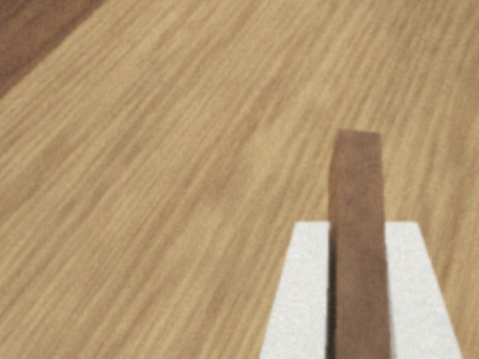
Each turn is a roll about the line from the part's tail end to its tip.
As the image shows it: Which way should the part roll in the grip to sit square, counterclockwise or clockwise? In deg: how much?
9° counterclockwise

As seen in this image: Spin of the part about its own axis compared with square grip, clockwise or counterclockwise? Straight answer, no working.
clockwise

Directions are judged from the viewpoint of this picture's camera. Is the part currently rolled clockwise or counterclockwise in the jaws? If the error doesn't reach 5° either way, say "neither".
clockwise
